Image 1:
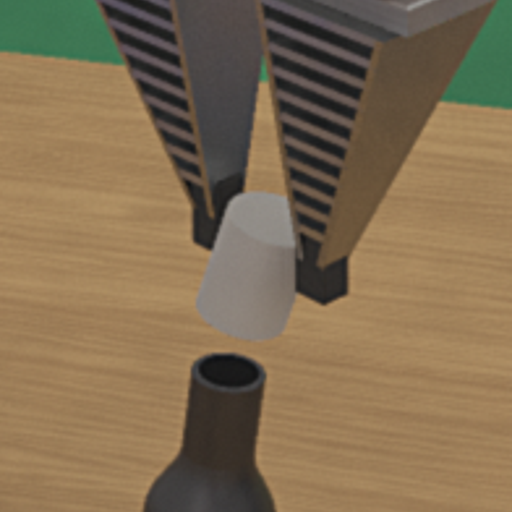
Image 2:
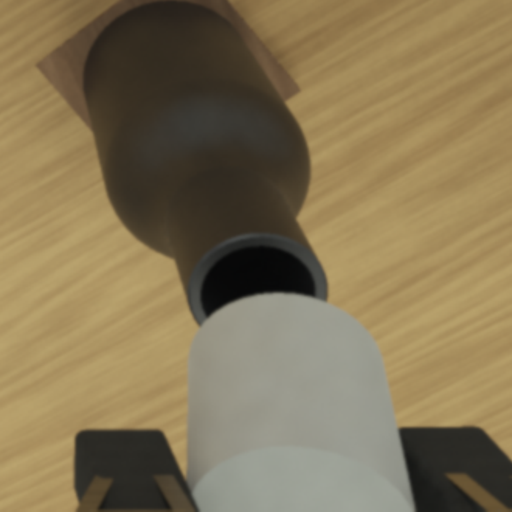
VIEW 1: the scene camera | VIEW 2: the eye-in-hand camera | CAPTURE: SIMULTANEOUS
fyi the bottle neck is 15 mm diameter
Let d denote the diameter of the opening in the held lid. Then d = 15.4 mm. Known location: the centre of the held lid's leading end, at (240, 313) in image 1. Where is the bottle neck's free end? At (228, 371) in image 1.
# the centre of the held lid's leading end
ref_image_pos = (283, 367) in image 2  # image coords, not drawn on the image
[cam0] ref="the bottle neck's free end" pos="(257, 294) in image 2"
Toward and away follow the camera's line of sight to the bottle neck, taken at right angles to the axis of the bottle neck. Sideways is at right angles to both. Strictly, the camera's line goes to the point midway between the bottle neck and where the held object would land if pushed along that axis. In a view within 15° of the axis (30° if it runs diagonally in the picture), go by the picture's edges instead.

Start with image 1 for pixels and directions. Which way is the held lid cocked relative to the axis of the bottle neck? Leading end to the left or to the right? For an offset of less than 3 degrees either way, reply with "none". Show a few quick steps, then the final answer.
Leading end at (240, 313)
20 mm back along its center line: (269, 231)
If it were straight, that would be at (252, 225)
The difference has a component of 17.9 px to the right
At about 5.23 px/mm, that's 17.9 / 5.23 = 3.4 mm
Its back end leans asin(3.4 / 20) = 10° that way, so its leading end points to the left
=> Left
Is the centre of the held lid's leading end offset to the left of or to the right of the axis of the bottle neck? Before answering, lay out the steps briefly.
Leading end at (240, 313), bottle neck at (228, 371)
Gap along the axis ≈ 13.2 mm
Pushed straight on, it lands at (232, 369)
Its miss has a component of 3.8 px to the right
Scale that way ≈ 5.07 px/mm
Offset = 3.8 / 5.07 = 0.7 mm
=> Right
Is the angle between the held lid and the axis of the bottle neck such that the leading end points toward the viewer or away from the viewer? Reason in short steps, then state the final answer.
If it were straight, the held lid would be seen about 59° from end-on
It's seen about 57° from end-on
Its back end leans 59 - 57 = 2° toward the viewer, so its leading end points away from the viewer
=> Away
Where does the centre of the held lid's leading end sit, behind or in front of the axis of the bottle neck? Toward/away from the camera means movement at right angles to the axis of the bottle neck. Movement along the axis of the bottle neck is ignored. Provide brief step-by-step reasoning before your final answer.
Image 1: leading end at (240, 313), bottle neck at (228, 371)
Image 2: leading end at (283, 367), bottle neck at (257, 294)
Let g be the gap along the axis, d the offset away from image 1's camera, and s the offset to the right in image 1
s ≈ 0.7 mm
In image 1 it looks 11.6 mm out along the axis: 0.85 g + 0.53 d = 11.6
In image 2 it looks 7.6 mm out along the axis: 0.52 g + 0.8 d + 0.29 s = 7.6
Solving: g = 13.3 mm, d = 0.6 mm
=> Behind
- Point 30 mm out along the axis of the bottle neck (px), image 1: (246, 241)
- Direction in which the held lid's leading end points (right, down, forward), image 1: [-0.16, 0.75, 0.65]
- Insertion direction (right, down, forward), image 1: [0.00, 0.80, 0.59]
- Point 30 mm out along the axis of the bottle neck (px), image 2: (328, 462)
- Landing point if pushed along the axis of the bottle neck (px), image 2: (256, 302)
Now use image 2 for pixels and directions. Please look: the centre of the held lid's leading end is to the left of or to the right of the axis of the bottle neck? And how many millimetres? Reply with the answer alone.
Left, 0.5 mm
